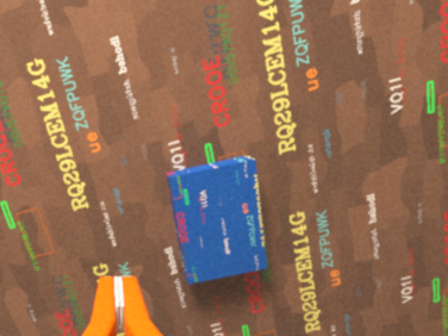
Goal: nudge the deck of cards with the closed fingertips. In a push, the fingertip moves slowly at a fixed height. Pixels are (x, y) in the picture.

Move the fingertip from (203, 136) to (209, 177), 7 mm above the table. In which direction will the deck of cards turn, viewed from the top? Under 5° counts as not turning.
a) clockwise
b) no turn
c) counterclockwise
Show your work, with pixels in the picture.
In the picture, it goes mostly down.
The center of mass is at (216, 221).
The push's line passes through the center of mass.
Pushing down, through the center of mass, slides it with almost no turn.
Answer: b
